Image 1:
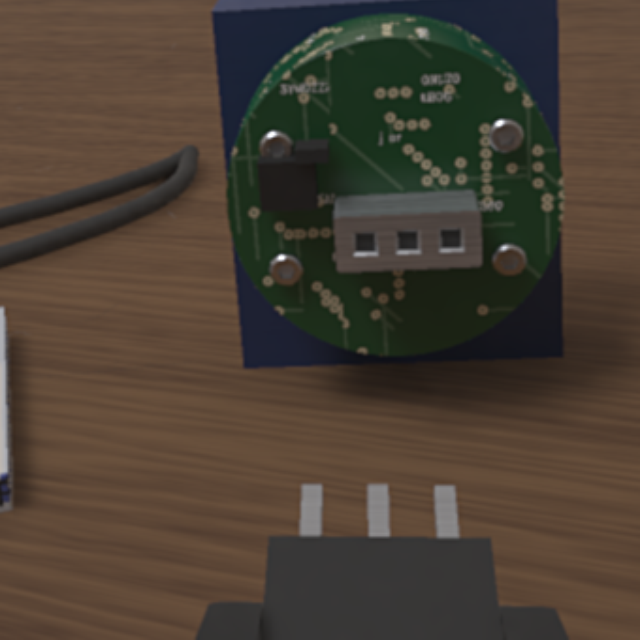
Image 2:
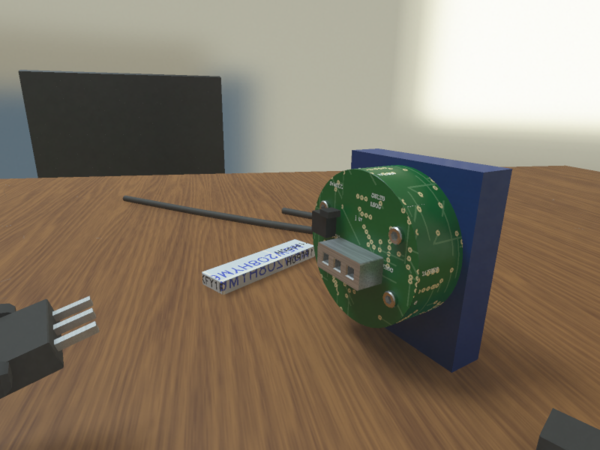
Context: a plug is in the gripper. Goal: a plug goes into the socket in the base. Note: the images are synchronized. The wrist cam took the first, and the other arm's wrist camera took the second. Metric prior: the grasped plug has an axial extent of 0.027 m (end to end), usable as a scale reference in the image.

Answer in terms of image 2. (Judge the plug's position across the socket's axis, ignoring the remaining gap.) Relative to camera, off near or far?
Far

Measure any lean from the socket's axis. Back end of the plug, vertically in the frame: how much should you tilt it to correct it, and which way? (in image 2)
13°, up

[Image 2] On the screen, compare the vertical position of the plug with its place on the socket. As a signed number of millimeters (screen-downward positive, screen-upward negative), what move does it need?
+3.3 mm

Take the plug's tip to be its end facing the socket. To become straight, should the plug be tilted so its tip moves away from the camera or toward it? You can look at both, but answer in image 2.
It should be tilted so its tip moves away from the camera.

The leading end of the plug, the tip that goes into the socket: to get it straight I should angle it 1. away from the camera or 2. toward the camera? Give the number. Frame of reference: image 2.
1

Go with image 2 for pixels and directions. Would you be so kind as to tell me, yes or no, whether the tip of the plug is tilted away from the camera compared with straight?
No
